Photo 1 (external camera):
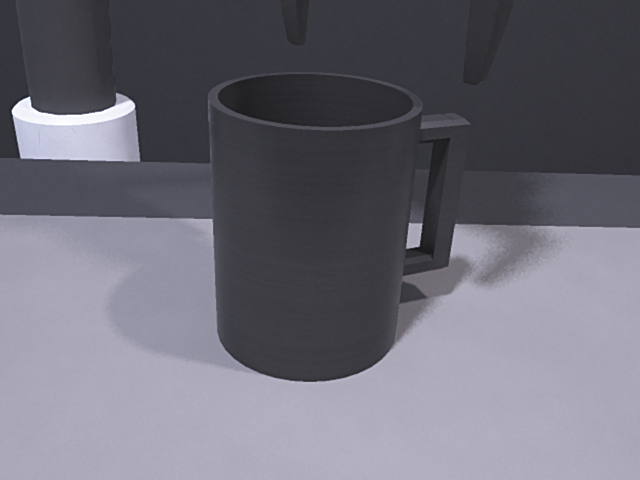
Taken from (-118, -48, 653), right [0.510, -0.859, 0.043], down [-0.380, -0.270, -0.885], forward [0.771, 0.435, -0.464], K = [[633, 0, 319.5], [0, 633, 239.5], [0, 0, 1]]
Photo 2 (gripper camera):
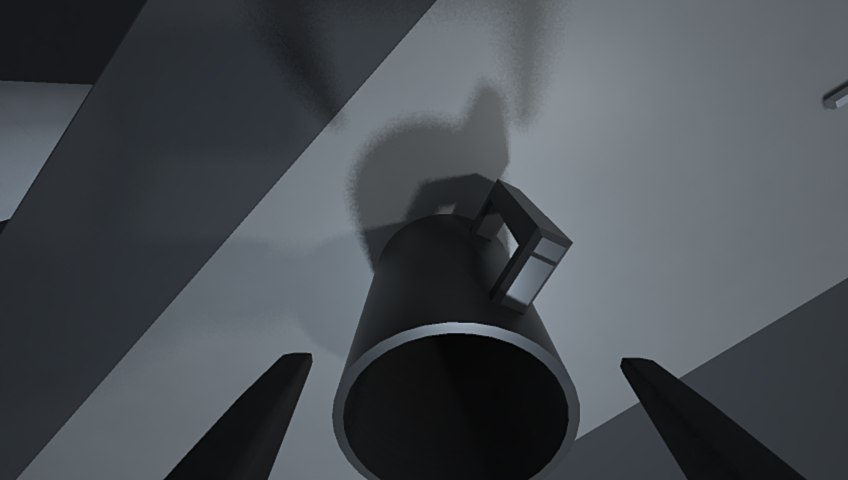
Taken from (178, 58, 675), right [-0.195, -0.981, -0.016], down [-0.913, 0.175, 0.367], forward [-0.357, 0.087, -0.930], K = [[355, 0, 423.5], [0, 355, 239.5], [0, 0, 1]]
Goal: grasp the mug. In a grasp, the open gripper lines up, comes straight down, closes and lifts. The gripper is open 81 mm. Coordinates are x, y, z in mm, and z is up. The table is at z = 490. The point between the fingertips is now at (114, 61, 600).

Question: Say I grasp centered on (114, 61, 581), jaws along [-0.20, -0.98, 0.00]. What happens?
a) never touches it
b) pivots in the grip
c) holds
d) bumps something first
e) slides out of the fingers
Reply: e
